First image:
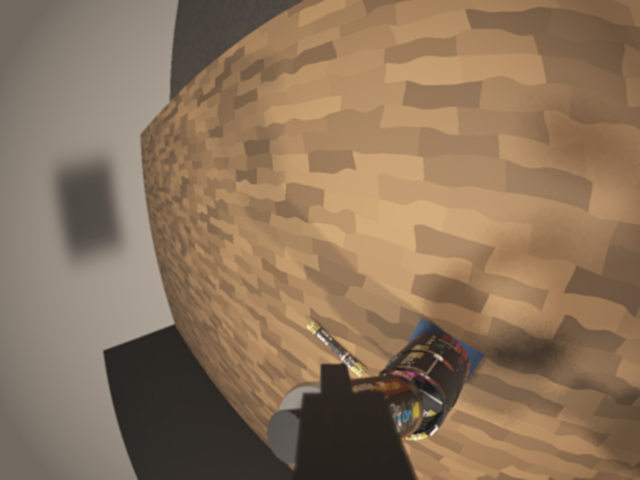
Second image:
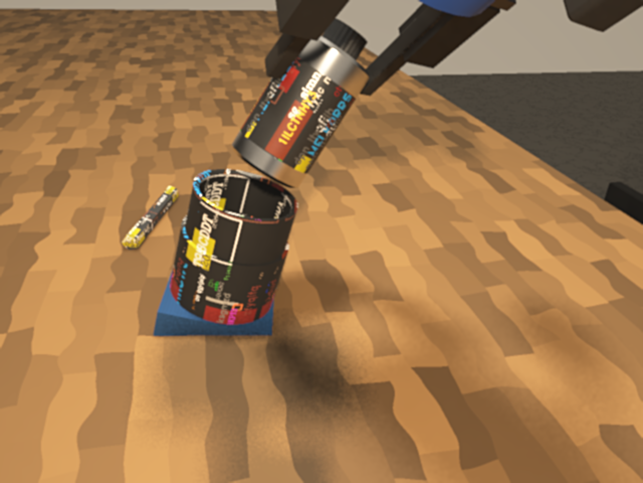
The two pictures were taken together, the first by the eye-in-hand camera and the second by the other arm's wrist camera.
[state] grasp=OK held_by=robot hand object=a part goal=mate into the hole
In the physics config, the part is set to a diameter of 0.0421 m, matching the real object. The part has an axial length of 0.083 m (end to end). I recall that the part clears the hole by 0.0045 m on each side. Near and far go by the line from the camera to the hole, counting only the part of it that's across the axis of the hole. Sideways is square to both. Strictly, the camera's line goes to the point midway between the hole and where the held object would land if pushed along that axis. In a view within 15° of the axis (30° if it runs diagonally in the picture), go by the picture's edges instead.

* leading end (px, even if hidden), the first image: (391, 407)
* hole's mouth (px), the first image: (403, 406)
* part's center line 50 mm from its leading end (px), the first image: (341, 424)
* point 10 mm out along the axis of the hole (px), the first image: (397, 414)
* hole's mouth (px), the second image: (247, 193)
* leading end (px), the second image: (264, 168)
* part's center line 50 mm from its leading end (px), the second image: (314, 87)
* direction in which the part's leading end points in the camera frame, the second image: [-0.55, 0.81, 0.21]
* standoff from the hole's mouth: 14 mm
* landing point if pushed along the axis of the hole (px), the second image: (257, 191)
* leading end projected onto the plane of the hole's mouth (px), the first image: (401, 396)
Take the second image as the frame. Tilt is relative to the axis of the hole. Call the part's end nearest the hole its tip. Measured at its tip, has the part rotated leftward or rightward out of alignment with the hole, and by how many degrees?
Leftward, 17°
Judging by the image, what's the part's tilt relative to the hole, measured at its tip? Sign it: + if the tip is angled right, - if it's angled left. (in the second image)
-17°
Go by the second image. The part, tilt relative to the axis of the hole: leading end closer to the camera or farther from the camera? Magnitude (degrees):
closer, 13°
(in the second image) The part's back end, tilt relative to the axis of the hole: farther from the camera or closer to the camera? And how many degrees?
farther, 13°
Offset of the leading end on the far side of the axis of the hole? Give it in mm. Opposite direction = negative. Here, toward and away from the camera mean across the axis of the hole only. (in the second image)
5
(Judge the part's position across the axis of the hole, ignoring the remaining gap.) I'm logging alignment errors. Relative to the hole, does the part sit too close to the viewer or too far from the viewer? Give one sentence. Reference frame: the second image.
It sits too far from the viewer.
